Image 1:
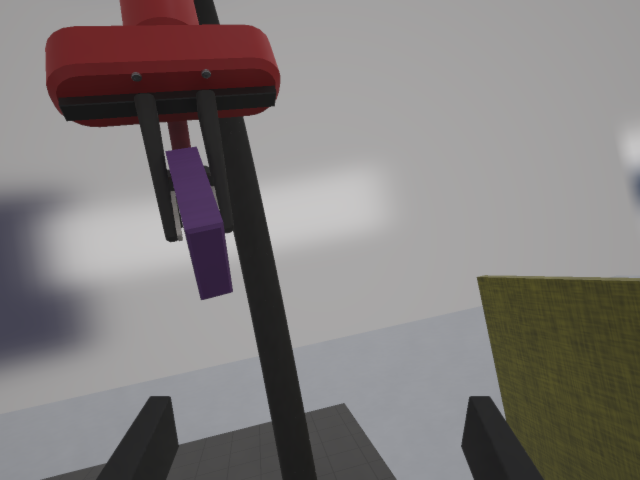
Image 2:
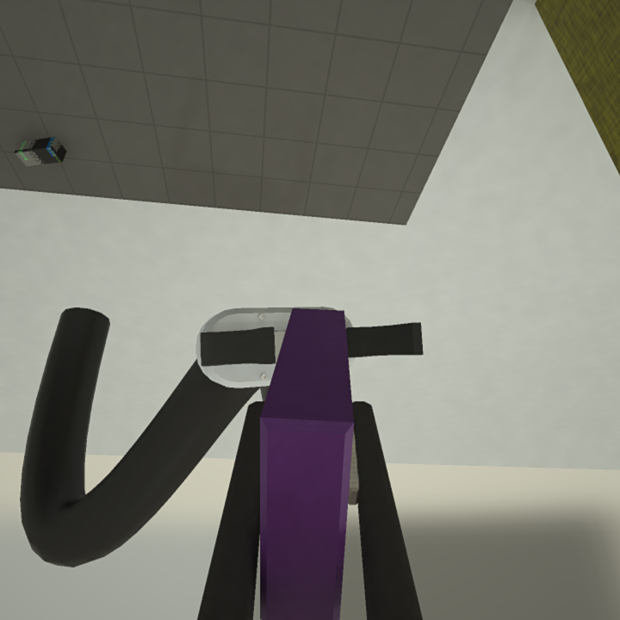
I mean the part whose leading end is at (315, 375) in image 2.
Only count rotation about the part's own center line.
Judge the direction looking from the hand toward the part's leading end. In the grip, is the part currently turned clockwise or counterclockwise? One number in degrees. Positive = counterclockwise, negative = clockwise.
-2
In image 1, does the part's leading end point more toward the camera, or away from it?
toward
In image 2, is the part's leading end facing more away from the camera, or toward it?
away
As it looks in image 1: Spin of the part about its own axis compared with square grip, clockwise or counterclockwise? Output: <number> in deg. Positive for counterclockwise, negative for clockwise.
+2
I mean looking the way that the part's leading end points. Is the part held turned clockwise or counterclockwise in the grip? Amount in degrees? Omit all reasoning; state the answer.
clockwise, 2 degrees
